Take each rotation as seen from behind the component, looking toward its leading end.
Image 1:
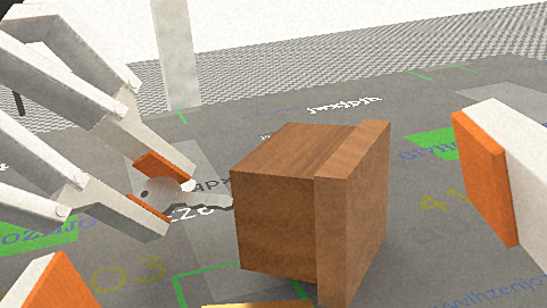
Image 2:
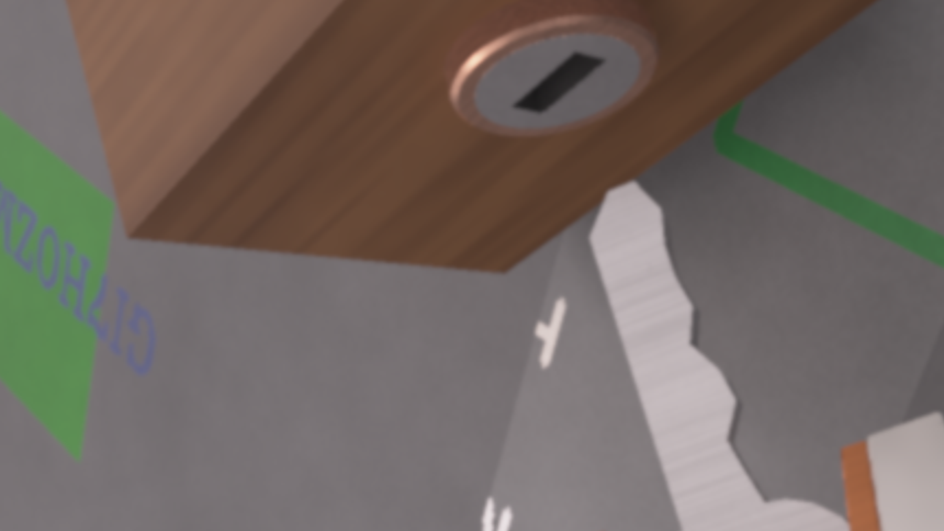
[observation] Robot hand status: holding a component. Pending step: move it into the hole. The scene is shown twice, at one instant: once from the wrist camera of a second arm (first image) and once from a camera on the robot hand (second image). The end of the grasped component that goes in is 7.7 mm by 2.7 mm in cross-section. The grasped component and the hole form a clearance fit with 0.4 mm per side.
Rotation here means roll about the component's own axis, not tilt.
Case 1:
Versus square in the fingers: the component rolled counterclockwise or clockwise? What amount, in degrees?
0°
